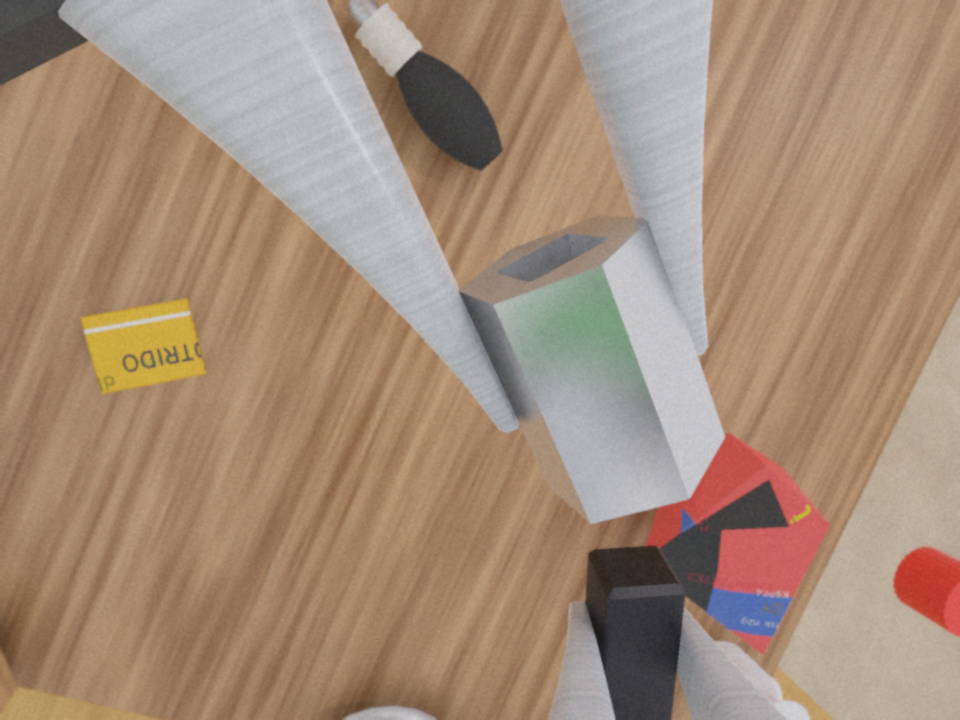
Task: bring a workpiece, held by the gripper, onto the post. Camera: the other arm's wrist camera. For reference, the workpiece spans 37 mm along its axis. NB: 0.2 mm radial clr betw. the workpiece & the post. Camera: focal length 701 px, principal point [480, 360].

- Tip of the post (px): [635, 565]
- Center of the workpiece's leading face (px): [633, 464]
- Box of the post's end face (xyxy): [594, 544, 679, 588]
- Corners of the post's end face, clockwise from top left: [594, 548], [656, 544], [679, 583], [612, 588]
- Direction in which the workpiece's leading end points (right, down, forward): [0.40, 0.85, 0.35]

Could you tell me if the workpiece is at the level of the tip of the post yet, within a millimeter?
No
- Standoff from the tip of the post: 16 mm

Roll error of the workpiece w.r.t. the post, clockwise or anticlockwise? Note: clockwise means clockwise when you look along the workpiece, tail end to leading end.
Anticlockwise

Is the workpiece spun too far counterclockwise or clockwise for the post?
Counterclockwise

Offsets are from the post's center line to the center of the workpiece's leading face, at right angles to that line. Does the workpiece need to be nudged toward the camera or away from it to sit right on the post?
Toward it

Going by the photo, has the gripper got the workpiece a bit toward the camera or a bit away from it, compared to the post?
A bit away from the camera, 4 mm.

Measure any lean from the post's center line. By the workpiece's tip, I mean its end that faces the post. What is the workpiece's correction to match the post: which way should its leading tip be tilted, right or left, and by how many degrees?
Left, 22 degrees

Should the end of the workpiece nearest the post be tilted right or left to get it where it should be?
left

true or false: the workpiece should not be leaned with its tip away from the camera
true
